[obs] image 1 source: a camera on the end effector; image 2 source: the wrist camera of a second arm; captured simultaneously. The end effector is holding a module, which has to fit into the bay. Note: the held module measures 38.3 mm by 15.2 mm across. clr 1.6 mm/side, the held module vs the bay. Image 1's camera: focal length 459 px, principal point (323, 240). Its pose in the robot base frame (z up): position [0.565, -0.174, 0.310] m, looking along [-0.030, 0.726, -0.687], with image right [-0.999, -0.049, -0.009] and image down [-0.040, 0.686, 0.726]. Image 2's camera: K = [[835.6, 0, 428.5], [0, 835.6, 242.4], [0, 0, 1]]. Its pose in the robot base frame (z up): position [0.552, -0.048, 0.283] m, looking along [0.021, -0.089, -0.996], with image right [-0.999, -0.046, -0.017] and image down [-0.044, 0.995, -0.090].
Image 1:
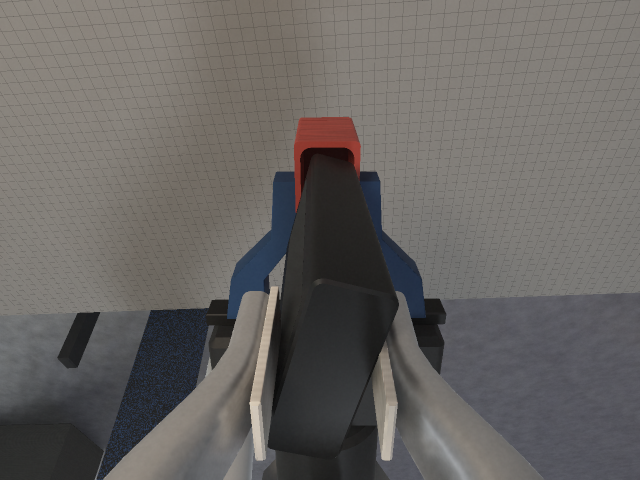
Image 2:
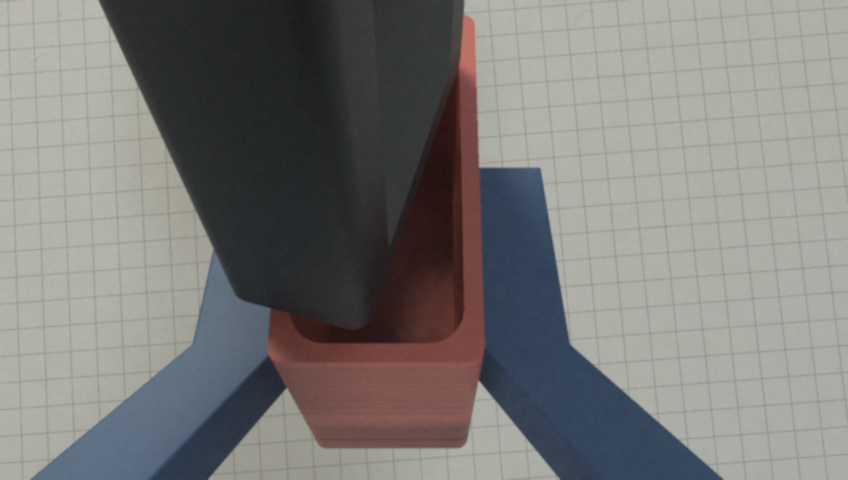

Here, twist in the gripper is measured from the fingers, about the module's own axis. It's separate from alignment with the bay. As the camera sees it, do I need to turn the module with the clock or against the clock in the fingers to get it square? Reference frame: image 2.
against

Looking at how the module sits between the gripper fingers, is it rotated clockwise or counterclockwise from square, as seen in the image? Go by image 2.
Clockwise

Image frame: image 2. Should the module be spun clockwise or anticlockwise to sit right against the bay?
anticlockwise

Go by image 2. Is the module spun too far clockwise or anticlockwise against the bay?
clockwise

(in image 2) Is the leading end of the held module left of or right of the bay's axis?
Left

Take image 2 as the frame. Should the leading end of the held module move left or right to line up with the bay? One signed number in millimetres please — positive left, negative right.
-2.8

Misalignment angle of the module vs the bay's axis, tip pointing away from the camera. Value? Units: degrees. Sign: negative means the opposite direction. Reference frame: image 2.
-2

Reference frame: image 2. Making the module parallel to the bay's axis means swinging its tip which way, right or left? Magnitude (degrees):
Right, 1°

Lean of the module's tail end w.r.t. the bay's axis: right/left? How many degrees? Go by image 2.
Right, 1°
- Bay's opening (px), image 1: (327, 205)
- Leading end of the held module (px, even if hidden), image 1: (319, 209)
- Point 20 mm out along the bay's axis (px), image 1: (328, 228)
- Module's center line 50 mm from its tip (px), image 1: (322, 277)
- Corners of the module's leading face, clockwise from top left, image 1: (314, 153), (354, 164), (324, 260), (287, 251)
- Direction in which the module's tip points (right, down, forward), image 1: [-0.02, -0.40, 0.92]
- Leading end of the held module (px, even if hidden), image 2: (355, 164)
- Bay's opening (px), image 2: (380, 170)
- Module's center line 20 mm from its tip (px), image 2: (340, 41)
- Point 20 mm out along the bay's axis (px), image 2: (369, 59)
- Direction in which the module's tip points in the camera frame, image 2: [-0.01, 0.47, 0.88]
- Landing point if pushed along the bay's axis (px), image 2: (356, 175)
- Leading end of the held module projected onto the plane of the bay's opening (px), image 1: (319, 207)

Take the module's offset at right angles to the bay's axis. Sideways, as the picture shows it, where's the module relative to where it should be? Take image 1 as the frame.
Too far left

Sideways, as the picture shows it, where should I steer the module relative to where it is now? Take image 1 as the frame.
Further right

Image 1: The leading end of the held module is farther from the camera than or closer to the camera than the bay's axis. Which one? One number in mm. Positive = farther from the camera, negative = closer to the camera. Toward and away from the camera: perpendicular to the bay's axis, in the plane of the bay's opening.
0.6
